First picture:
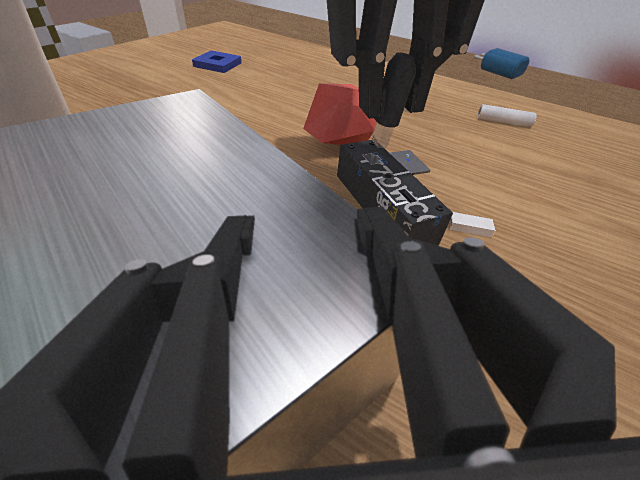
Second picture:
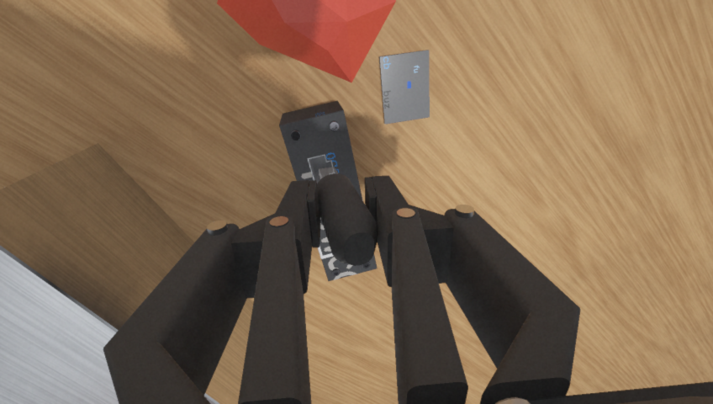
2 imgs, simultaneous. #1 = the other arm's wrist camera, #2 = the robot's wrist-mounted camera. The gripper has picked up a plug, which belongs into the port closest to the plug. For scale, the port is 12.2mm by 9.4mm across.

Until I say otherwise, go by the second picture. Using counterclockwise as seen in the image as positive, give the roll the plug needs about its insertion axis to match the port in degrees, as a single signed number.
9

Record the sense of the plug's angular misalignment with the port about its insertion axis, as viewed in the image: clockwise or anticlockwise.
clockwise

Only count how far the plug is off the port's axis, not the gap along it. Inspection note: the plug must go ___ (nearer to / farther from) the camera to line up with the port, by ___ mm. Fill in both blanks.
Nearer to, 1.0 mm

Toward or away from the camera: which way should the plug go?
Toward the camera

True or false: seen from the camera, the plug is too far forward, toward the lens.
False

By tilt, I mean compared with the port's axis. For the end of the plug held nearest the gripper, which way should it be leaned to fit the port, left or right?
left

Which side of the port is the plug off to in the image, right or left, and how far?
Right, 2.6 mm

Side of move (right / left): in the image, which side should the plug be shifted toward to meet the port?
Left

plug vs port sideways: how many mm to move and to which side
2.6 mm, left
